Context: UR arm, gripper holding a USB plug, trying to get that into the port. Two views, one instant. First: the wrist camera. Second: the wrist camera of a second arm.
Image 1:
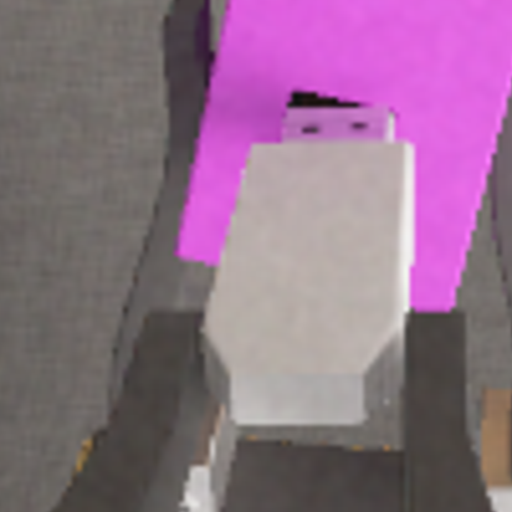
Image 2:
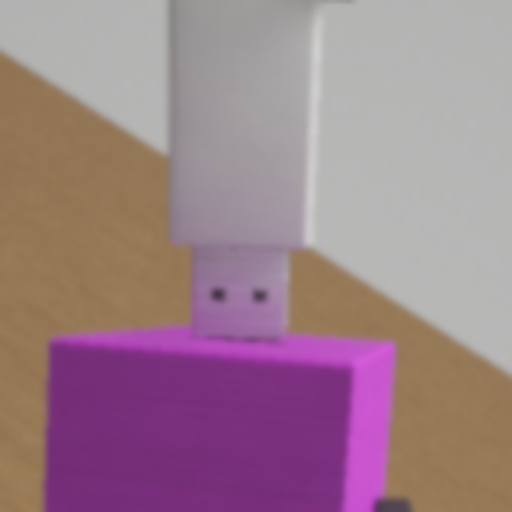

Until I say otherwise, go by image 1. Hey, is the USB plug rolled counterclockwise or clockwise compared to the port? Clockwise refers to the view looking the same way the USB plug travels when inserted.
Counterclockwise
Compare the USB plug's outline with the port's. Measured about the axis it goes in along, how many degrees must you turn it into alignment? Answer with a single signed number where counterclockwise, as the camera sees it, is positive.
-15.3 degrees
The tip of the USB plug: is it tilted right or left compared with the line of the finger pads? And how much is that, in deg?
0.0 degrees
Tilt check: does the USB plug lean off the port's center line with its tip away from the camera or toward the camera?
Toward
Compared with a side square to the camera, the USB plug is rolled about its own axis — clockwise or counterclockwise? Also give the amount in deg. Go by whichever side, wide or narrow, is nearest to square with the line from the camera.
10.9 degrees counterclockwise
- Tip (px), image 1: [339, 123]
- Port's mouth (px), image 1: [339, 120]
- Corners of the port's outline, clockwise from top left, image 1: [291, 87], [397, 112], [387, 153], [282, 129]
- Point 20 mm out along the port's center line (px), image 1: [332, 171]
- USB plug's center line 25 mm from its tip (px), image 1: [322, 233]
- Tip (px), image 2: [238, 334]
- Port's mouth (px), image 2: [238, 339]
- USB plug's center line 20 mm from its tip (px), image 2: [241, 178]
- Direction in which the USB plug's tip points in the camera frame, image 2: [-0.05, 0.95, 0.31]
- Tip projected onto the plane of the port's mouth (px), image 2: [238, 339]
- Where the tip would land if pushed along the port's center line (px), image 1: [339, 121]
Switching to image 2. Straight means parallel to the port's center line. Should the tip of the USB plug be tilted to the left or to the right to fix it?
The tip should be tilted to the left.
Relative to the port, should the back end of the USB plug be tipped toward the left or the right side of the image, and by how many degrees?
Toward the right side, 2.2 degrees
